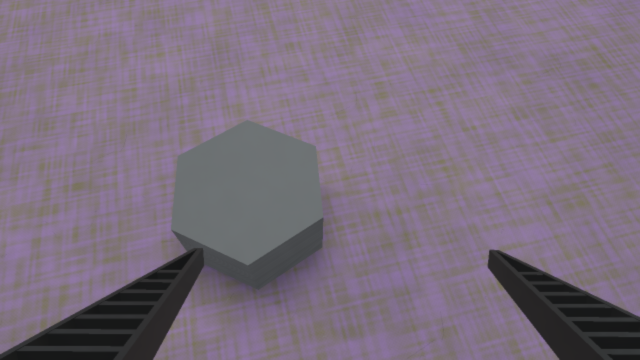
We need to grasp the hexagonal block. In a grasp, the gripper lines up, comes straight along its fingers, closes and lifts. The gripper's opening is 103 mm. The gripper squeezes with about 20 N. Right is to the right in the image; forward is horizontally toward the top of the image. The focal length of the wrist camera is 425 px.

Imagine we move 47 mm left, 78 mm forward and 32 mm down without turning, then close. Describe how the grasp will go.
The fingers miss it, and close on air.

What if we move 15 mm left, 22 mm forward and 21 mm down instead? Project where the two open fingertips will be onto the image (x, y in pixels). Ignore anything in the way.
(186, 225) and (425, 227)

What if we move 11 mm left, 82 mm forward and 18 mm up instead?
(193, 57) and (437, 58)

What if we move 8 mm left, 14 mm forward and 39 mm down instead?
(210, 258) and (435, 260)

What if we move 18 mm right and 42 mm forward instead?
(261, 159) and (511, 161)

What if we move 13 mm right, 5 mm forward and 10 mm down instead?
(245, 254) and (511, 256)

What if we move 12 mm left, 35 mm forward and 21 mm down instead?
(198, 199) and (429, 200)

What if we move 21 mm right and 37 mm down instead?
(271, 286) and (506, 287)
